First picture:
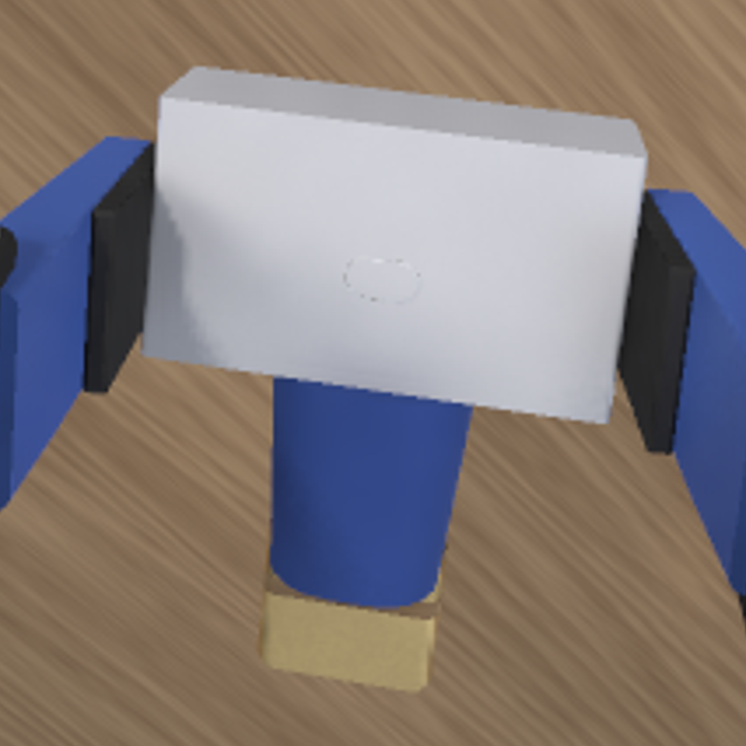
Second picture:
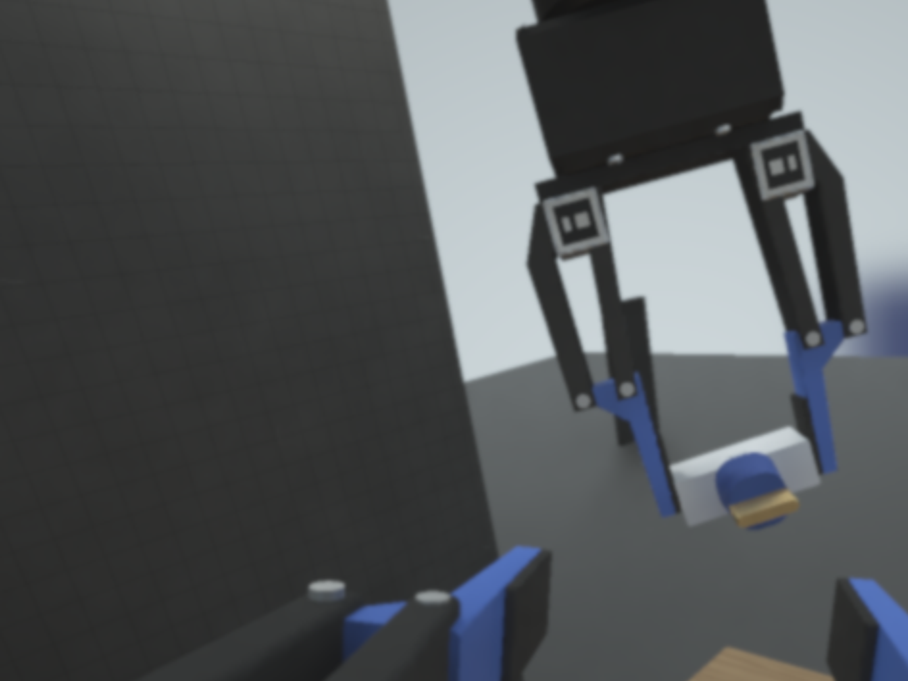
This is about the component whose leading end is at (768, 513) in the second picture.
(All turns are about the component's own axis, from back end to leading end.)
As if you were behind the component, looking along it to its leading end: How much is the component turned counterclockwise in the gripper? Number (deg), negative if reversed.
-3

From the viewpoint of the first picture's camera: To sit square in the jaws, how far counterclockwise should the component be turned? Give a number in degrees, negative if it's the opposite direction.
3
